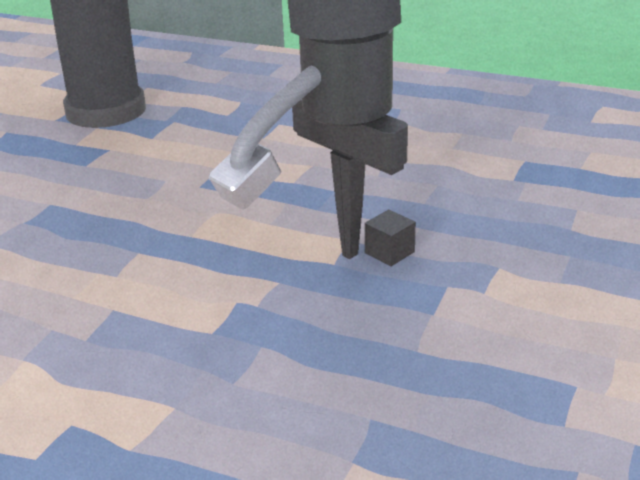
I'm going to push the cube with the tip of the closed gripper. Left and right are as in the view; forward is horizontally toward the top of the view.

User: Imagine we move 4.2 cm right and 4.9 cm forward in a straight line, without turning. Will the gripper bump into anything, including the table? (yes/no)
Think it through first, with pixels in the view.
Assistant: Path of the gripper's tip: (350, 256) to (397, 223)
Height above the table: 0.7 cm to 0.7 cm
After 1.3 cm, a finger hits the cube at (369, 224).
Answer: yes
